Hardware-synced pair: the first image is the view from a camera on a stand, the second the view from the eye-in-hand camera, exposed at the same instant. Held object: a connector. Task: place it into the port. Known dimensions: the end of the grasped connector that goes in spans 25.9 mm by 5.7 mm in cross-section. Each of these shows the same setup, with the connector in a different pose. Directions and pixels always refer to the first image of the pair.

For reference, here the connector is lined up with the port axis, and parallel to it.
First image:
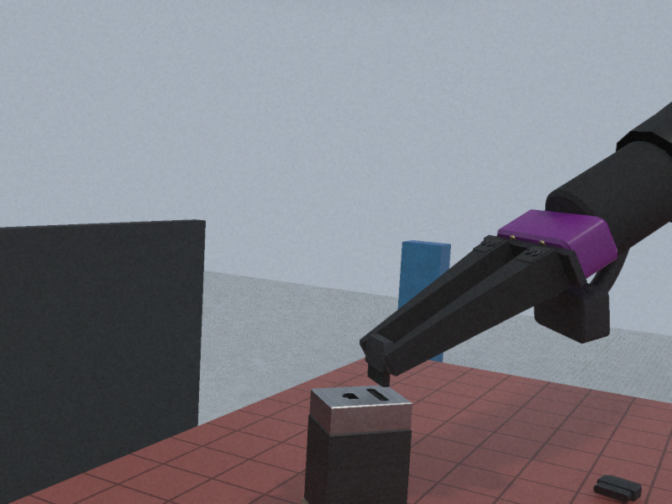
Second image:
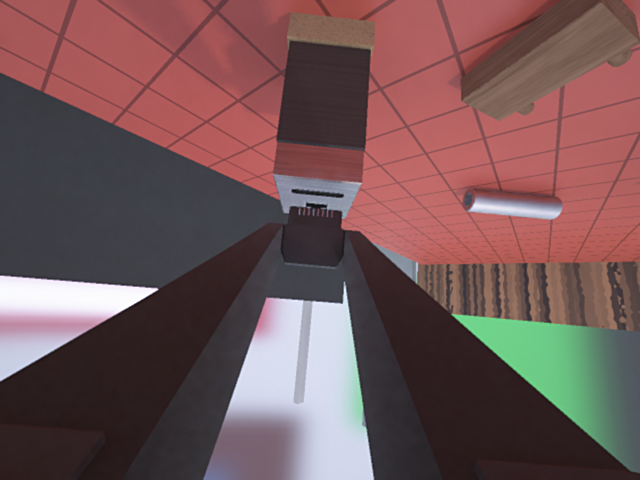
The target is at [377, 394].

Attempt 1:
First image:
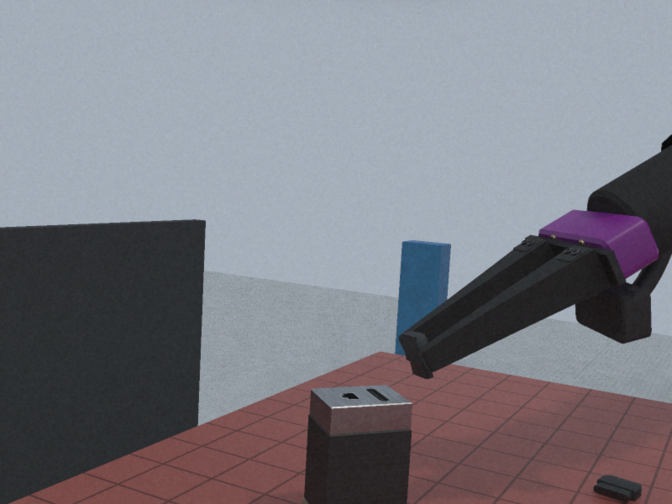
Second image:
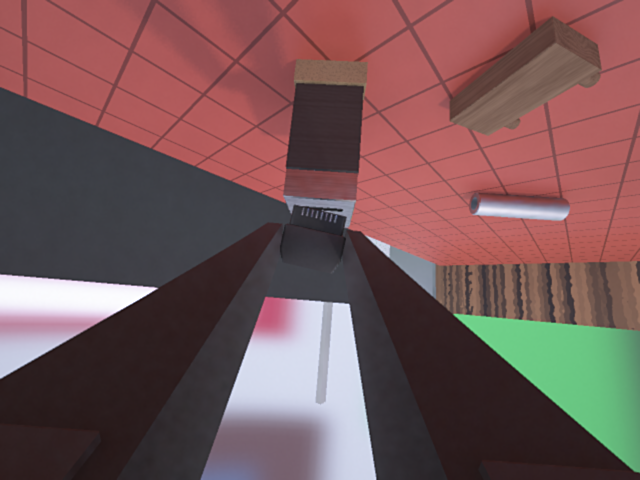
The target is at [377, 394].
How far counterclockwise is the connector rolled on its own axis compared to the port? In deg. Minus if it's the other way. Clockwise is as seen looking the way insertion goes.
-4
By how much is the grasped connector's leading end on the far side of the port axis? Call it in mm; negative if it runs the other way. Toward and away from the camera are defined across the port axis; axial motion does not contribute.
11.8
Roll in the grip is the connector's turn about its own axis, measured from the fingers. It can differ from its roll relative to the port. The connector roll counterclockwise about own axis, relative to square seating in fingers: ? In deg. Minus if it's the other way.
1
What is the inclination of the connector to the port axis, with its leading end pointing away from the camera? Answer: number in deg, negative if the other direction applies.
-2
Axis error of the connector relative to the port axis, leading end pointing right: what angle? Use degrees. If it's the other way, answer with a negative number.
17
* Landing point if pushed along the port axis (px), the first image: [421, 393]

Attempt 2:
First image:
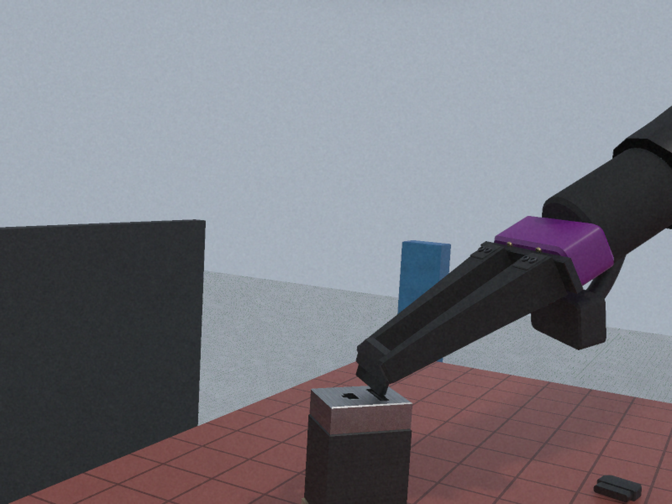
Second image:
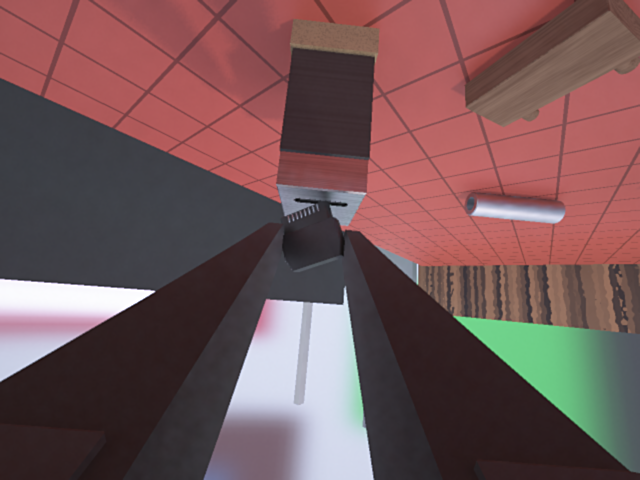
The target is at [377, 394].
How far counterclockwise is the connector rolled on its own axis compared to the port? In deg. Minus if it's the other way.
23
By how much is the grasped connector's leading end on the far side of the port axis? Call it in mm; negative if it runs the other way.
6.5
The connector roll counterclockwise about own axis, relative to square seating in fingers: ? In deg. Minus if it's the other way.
24
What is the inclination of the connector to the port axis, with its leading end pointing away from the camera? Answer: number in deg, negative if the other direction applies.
16
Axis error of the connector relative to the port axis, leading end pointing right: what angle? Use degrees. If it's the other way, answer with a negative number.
-12
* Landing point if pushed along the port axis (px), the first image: [370, 391]

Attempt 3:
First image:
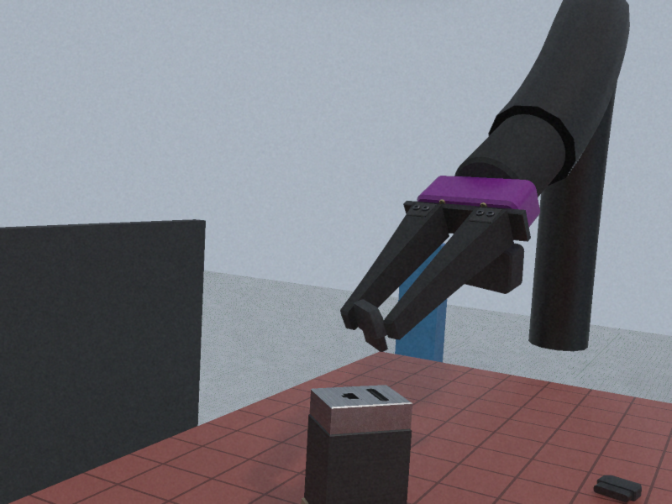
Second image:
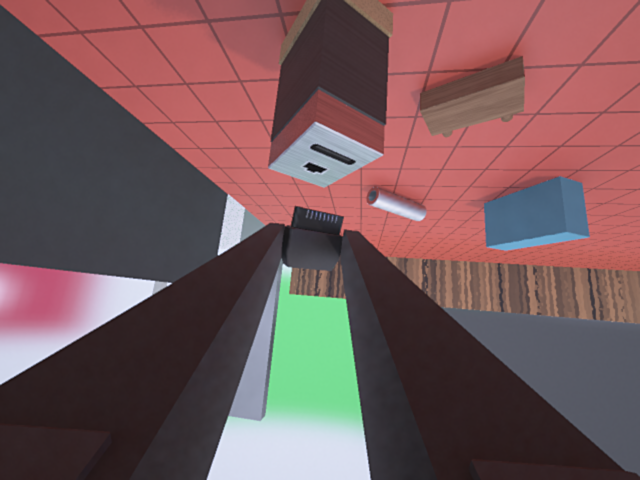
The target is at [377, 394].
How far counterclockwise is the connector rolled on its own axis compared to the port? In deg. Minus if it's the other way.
1
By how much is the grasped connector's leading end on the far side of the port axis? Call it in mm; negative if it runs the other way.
3.9
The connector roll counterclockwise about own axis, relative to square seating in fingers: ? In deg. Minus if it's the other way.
-28
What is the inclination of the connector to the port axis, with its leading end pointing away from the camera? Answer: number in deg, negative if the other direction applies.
12
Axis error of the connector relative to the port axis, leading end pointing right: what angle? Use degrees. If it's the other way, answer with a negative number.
18
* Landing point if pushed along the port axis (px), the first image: [373, 392]

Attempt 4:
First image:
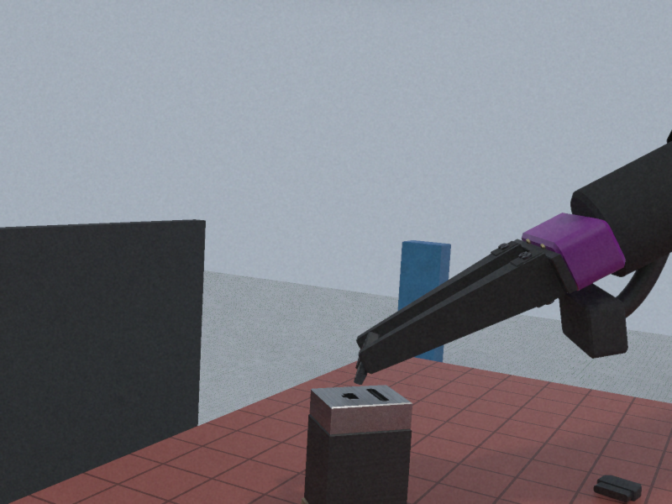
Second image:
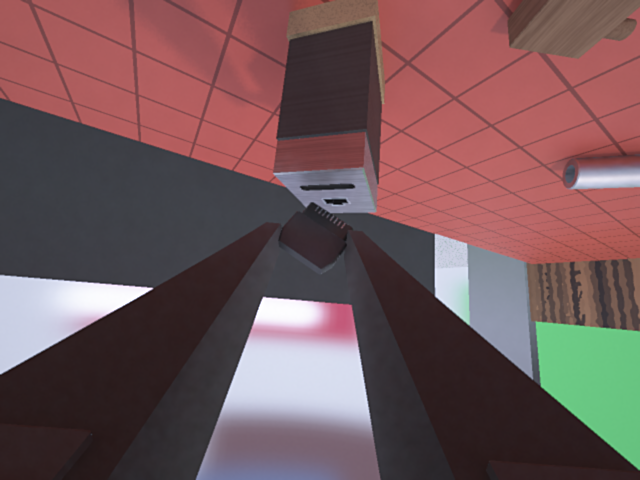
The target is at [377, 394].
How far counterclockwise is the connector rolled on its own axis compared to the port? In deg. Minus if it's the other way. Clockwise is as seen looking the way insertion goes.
-20
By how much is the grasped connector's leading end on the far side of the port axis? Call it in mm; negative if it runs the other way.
-4.8
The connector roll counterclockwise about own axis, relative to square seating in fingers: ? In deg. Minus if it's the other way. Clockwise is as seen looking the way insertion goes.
-4
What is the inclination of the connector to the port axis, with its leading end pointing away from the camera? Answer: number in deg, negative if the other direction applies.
-32
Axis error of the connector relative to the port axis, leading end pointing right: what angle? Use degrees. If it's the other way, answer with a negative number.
-12
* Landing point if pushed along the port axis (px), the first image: [358, 395]
